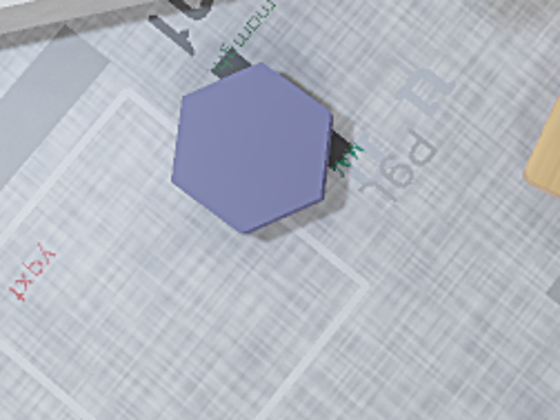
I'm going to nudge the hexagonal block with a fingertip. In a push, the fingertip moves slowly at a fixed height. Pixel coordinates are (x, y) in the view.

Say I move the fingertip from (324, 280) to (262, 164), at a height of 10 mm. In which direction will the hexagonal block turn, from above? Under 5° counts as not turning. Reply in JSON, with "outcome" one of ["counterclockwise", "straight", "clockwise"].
{"outcome": "straight"}
